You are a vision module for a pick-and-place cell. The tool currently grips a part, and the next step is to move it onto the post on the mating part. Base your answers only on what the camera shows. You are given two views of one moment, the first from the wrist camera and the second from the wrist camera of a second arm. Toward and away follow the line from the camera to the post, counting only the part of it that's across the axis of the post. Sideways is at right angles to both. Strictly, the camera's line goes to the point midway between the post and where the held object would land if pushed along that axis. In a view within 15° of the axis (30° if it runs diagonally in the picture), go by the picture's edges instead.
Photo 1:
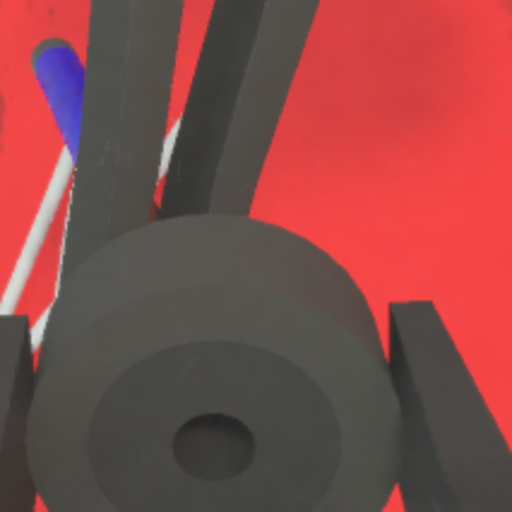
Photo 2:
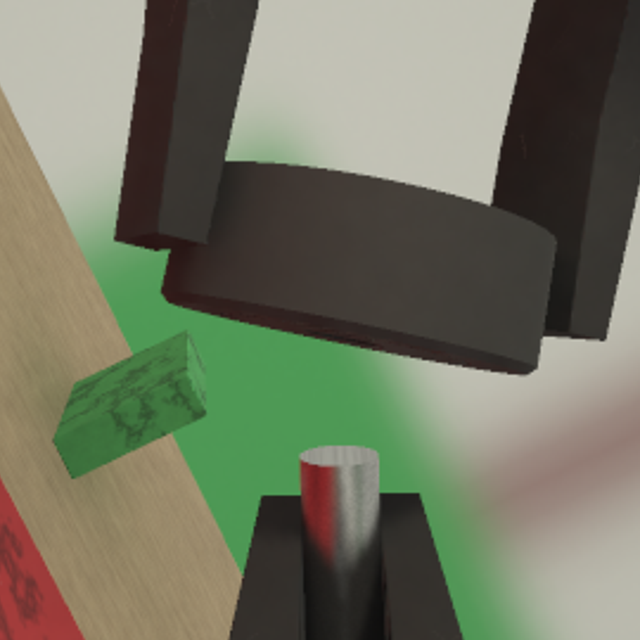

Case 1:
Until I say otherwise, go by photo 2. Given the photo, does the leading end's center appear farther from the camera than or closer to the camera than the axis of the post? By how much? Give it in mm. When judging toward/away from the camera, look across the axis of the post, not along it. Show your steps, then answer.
Photo 2: leading end at [343, 338], post at [338, 455]
Photo 1: leading end at [209, 357], post at [182, 314]
Let g be the gap along the axis, d the offset away from photo 2's camera, and s the offset to the right in photo 2
s ≈ 0.9 mm
In photo 2 it looks 11.1 mm out along the axis: 0.97 g + 0.25 d = 11.1
In photo 1 it looks 0.6 mm across the axis (right is positive): -0.69 d - 0.72 s = 0.6
Solving: g = 11.9 mm, d = -1.8 mm
Answer: 1.8 mm closer
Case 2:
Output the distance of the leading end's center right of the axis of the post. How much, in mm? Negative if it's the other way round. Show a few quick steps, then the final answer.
Leading end at [343, 338], post at [338, 455]
Gap along the axis ≈ 11.9 mm
Pushed straight on, it lands at [348, 459]
Its miss has a component of 9.0 px right
Scale that way ≈ 10.03 px/mm
Offset = 9.0 / 10.03 = 0.9 mm
Answer: 0.9
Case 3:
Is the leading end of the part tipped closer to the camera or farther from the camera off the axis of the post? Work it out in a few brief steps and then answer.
If it were straight, the part would be seen about 82° from end-on
It's seen about 92° from end-on
Its rear end leans 92 - 82 = 10° farther from the camera, so its leading end points closer to the camera
Answer: closer
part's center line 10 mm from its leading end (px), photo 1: [213, 425]
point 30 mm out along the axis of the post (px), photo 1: [269, 487]
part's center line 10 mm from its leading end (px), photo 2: [362, 240]
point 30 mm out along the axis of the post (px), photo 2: [328, 158]
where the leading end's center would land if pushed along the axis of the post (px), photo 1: [180, 300]
